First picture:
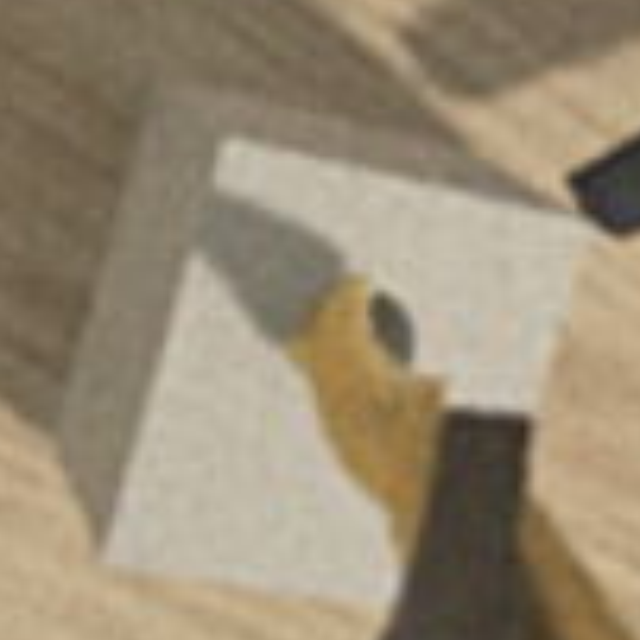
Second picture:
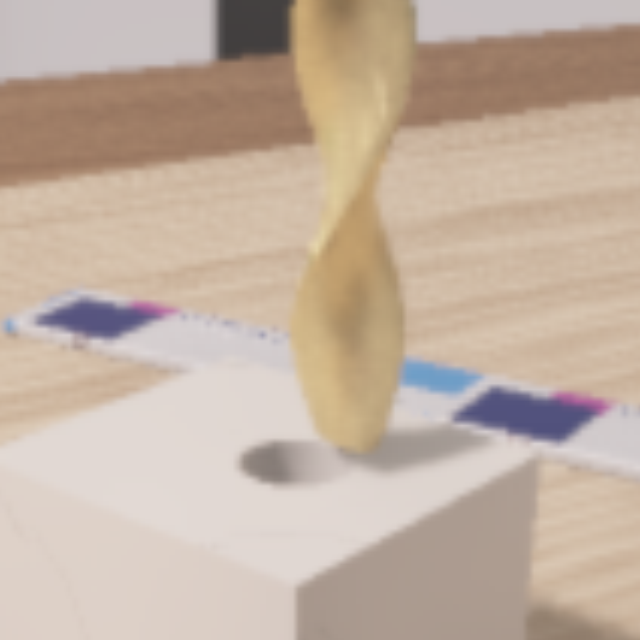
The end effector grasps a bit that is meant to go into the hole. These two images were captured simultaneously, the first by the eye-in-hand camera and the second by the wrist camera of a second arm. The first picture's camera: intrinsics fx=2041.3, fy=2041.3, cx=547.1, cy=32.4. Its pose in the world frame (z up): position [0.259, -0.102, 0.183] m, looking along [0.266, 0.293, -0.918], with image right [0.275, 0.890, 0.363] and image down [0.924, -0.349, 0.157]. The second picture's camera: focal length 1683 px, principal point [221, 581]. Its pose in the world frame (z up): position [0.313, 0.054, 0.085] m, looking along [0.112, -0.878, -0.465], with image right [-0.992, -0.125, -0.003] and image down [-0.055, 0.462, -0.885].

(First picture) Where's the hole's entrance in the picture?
[359, 347]
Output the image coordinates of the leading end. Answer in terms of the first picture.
[328, 319]
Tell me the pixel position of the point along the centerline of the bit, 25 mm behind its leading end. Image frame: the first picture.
[404, 437]
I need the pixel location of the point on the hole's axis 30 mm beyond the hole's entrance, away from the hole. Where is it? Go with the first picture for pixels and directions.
[482, 478]
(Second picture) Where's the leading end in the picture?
[345, 434]
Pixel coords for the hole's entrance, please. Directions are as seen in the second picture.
[295, 462]
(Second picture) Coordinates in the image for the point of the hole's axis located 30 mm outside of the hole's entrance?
[302, 99]
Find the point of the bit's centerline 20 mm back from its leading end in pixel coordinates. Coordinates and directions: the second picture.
[350, 195]
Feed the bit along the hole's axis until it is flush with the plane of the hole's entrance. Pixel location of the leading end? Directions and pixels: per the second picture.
[344, 455]
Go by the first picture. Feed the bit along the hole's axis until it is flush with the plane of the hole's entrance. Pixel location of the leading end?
[322, 312]
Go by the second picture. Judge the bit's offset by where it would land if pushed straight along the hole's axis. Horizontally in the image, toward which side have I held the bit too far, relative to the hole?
The right.
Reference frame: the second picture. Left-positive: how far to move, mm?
4 mm
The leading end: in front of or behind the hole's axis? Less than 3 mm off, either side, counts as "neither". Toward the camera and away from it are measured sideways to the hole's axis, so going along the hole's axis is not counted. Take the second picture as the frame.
neither
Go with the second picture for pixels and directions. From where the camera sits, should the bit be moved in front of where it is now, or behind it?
in front
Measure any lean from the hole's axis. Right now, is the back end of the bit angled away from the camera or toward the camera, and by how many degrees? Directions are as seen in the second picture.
Away from the camera, 3.9 degrees
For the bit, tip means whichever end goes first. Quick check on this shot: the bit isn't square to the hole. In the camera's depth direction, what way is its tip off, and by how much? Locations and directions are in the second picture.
Toward the camera, 3.9°
